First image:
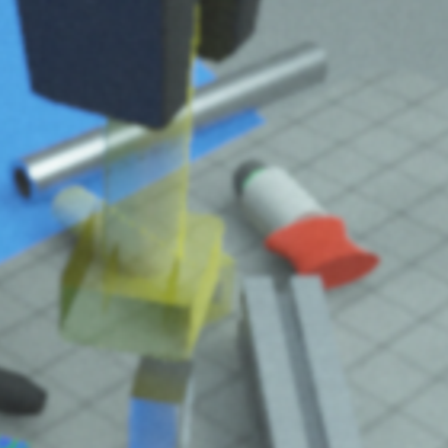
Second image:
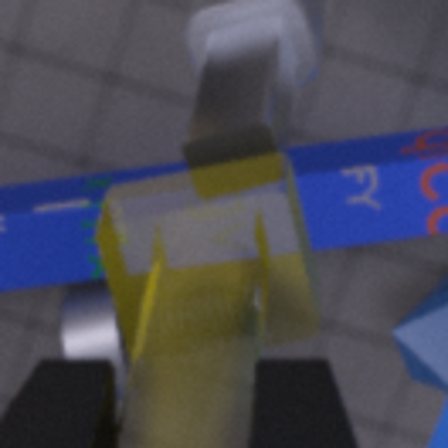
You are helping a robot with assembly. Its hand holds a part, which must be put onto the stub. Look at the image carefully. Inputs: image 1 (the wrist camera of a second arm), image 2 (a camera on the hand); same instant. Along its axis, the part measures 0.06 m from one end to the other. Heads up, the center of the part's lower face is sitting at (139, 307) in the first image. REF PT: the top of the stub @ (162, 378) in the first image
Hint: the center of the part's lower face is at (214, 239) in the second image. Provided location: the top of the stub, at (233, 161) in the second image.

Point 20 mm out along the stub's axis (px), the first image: (170, 250)
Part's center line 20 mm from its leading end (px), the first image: (145, 172)
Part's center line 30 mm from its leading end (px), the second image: (190, 408)
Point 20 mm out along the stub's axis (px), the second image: (217, 254)
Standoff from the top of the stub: 9.2 mm
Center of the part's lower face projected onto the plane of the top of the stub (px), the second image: (222, 197)
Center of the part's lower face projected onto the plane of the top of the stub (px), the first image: (137, 363)
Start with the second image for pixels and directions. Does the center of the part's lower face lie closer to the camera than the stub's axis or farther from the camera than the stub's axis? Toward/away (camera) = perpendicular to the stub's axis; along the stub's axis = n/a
Farther
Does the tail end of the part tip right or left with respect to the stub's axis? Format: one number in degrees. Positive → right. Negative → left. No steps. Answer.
1
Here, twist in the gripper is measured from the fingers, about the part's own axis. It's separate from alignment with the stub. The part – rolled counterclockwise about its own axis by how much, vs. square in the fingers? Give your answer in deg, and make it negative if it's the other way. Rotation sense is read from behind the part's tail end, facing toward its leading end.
12
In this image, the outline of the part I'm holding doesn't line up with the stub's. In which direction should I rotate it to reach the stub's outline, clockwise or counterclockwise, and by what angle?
Counterclockwise, 4°.
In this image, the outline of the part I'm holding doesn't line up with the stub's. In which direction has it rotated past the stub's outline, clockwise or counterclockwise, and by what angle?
Clockwise, 4°.
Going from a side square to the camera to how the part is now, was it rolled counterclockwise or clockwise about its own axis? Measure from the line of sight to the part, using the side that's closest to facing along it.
Counterclockwise
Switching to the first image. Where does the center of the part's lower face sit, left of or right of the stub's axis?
Left
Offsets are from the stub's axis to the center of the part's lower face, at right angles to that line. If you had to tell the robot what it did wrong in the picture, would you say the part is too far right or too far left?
I'd say it's too far left.
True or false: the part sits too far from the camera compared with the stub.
True
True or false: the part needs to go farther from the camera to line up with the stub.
False
